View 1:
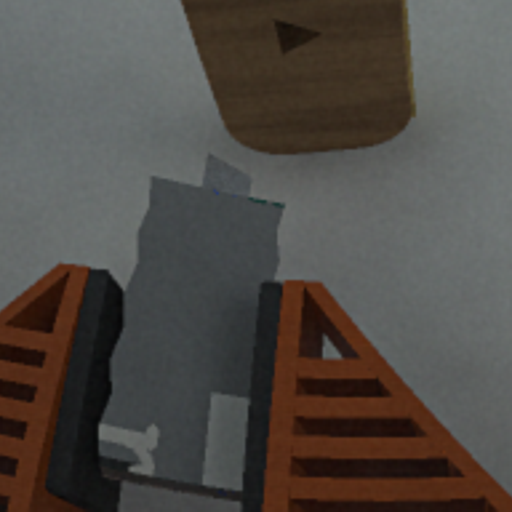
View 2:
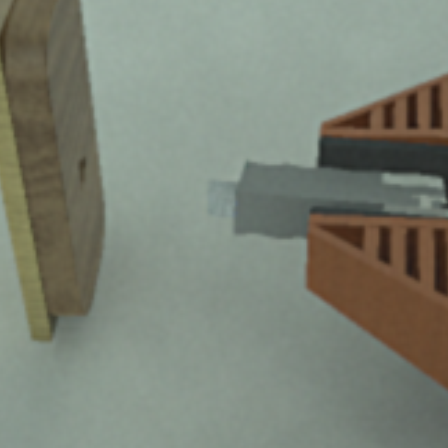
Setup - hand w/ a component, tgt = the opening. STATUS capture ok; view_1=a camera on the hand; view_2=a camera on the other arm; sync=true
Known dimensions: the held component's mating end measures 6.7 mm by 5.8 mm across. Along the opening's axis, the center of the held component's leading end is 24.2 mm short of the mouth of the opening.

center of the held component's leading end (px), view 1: (221, 170)
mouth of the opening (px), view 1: (293, 36)
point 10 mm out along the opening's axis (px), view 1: (292, 89)
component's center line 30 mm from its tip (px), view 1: (185, 402)
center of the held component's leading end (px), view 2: (209, 193)
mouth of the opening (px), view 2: (82, 170)
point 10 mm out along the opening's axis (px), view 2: (135, 171)
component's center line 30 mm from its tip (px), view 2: (385, 208)
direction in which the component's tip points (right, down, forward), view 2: [-0.98, -0.08, 0.19]
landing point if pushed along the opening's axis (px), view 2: (73, 190)
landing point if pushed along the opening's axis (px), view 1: (231, 29)
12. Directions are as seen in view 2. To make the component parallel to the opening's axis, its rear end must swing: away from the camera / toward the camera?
away
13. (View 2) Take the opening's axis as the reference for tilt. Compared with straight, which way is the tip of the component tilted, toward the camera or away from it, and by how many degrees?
Away from the camera, 4.5°
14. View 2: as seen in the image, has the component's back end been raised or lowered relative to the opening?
it's been lowered.
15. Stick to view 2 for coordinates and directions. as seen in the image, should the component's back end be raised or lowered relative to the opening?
it should be raised.
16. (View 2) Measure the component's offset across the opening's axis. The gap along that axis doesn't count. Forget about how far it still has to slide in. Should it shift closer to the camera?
No
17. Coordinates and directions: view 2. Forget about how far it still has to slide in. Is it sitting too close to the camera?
Yes
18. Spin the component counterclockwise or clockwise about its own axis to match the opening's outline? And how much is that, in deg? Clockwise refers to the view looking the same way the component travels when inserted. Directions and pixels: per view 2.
counterclockwise, 19.5°
